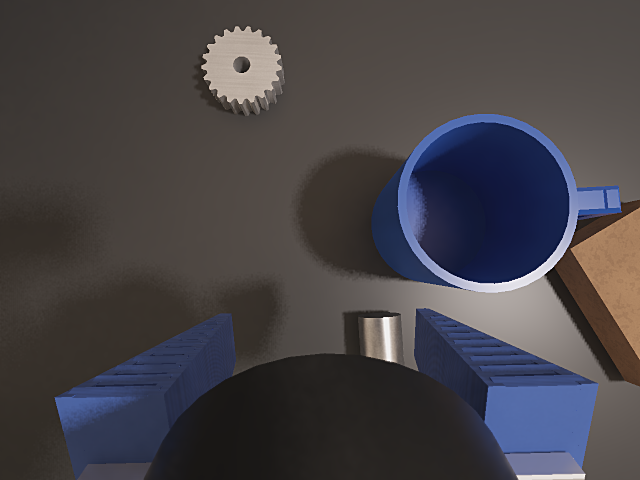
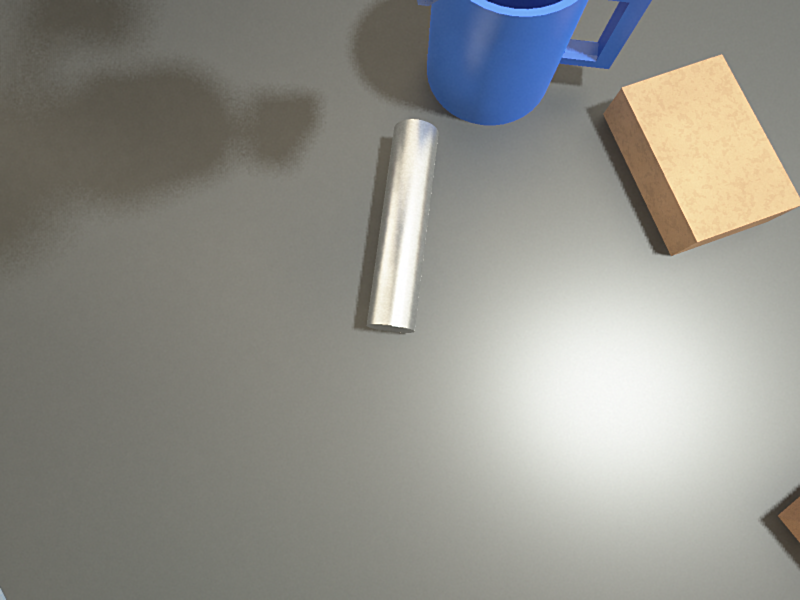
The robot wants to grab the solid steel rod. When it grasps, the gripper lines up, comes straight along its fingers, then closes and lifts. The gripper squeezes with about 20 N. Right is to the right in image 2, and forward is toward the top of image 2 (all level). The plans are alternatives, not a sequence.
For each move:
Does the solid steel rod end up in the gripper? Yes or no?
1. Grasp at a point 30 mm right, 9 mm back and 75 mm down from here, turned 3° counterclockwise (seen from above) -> No
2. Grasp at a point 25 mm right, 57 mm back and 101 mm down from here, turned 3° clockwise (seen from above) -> Yes
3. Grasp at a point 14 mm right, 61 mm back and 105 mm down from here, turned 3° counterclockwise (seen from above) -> Yes
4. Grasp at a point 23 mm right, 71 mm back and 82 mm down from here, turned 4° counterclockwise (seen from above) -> No
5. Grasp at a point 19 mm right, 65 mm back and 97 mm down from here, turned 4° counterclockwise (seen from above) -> Yes
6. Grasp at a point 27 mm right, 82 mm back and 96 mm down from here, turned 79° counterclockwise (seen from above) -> No
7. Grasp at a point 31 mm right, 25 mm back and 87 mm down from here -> No
